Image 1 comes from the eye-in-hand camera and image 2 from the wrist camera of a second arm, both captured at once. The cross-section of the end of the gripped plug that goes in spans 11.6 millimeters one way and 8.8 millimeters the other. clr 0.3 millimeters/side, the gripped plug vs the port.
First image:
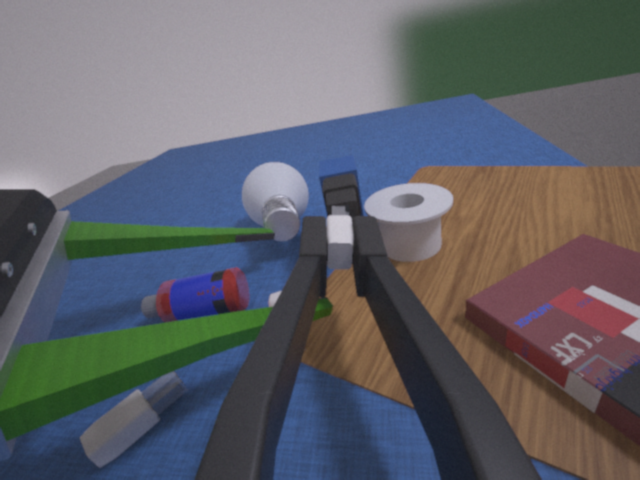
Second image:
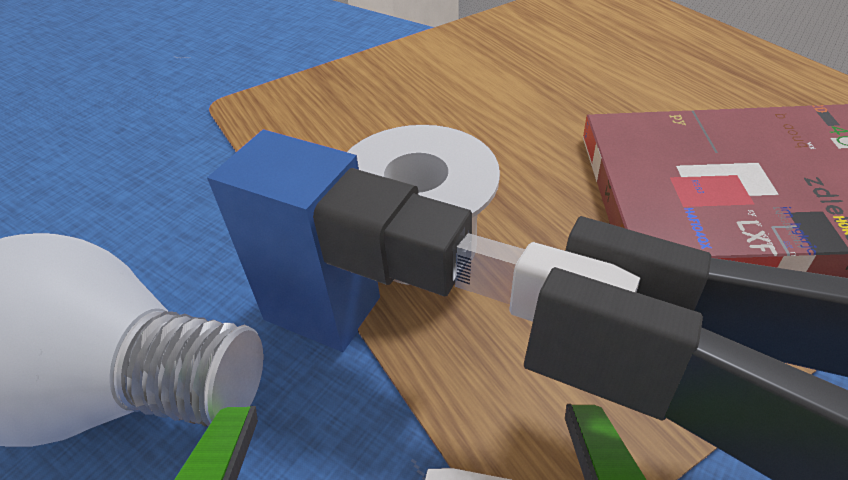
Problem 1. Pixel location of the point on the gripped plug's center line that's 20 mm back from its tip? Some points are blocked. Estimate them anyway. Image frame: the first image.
[338, 234]

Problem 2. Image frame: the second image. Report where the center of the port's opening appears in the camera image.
[459, 253]

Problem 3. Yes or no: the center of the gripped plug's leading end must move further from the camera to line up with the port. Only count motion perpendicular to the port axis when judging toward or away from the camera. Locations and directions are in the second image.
yes

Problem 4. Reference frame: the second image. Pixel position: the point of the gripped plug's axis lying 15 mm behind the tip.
[520, 277]

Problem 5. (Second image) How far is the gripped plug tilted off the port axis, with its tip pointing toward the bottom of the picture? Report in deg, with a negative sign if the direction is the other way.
1

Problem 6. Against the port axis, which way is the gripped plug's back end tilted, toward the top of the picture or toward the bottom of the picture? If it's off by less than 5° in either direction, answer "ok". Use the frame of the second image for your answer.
ok

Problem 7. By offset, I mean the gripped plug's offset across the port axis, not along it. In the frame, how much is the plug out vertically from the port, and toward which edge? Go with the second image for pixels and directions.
1.2 mm, toward the bottom edge

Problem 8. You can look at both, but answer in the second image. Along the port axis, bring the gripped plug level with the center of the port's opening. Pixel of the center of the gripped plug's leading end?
[454, 257]

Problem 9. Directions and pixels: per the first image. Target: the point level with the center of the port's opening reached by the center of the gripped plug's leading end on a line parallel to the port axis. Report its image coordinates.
[338, 214]

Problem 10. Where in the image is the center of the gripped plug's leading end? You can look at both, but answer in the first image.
[338, 216]

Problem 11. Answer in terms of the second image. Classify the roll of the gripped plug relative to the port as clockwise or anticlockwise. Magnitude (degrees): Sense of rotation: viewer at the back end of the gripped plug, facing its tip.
12° clockwise

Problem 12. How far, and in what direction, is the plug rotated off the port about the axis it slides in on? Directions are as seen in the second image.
12 degrees clockwise

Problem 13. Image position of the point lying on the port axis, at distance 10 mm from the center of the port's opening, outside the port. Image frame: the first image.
[344, 225]

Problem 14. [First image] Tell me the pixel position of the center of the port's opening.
[343, 216]

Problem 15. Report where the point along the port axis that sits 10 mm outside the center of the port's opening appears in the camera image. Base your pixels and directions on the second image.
[497, 266]

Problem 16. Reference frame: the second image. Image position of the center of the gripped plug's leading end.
[460, 259]
